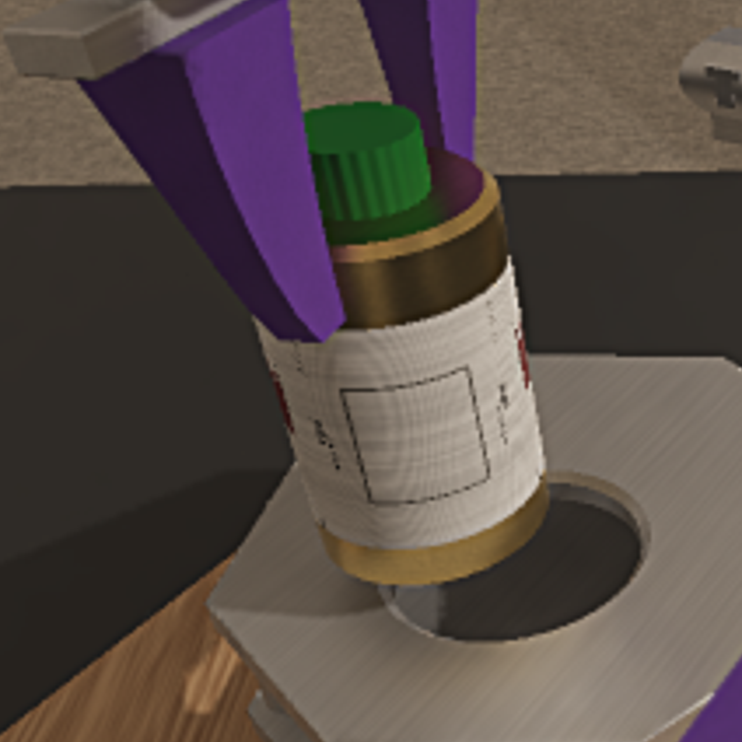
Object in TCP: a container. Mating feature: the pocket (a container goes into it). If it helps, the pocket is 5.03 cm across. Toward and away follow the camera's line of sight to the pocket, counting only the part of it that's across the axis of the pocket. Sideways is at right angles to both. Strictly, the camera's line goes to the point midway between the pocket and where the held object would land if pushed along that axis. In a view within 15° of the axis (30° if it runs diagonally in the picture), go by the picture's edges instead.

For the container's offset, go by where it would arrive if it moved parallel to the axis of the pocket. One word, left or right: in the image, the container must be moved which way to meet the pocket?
right
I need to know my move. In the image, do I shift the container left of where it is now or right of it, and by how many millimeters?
Right of it, 13.2 mm
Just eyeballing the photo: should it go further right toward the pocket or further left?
It should go further right.
